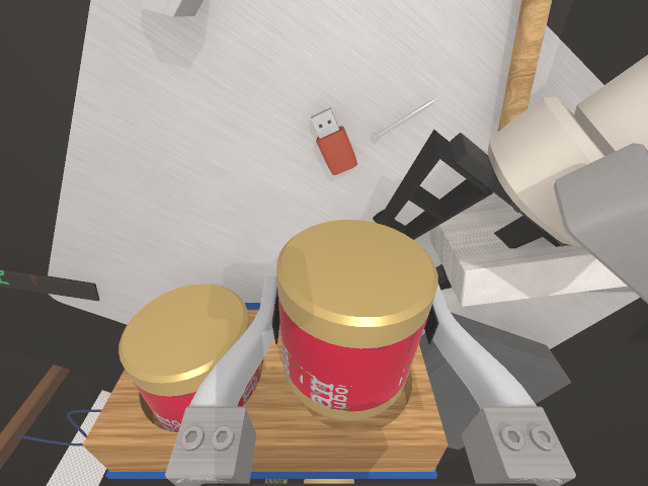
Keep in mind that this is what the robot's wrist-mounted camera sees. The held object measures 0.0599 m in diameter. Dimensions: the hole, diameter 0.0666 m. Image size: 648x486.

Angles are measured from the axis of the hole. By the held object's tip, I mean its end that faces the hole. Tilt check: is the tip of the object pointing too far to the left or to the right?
left
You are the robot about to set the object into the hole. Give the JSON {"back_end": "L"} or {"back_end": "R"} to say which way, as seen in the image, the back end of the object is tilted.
{"back_end": "R"}
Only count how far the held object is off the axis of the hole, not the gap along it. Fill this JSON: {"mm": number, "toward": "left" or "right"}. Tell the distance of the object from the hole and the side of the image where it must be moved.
{"mm": 4.5, "toward": "right"}
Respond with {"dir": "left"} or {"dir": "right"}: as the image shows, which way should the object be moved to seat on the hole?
{"dir": "right"}
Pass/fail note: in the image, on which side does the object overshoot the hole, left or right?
Left
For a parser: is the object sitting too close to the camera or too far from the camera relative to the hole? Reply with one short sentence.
It is too close to the camera.
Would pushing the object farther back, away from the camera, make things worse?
No
